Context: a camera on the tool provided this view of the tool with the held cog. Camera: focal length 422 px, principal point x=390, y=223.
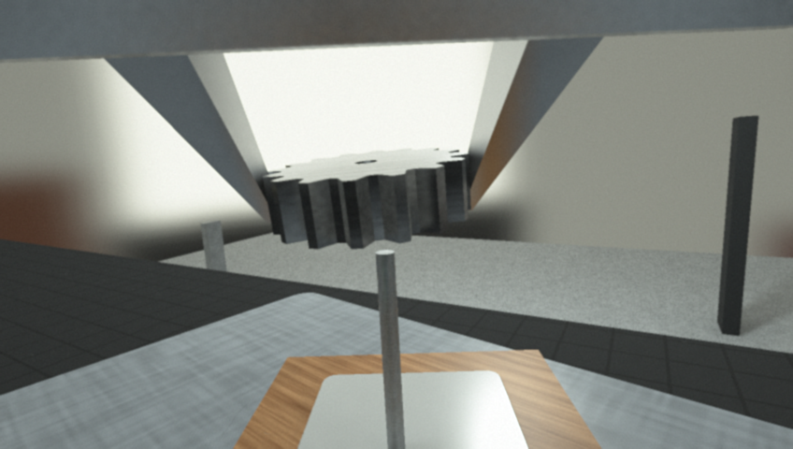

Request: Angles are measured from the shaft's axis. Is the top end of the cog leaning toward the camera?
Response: Yes
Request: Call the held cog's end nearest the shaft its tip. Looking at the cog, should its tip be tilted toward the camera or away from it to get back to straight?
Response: toward
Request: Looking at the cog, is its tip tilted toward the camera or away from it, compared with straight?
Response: away
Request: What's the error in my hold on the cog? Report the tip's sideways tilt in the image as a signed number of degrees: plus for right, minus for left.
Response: 3°
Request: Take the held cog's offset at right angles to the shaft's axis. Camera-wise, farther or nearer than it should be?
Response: Nearer
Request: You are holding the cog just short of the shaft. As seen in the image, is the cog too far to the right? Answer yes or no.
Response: No
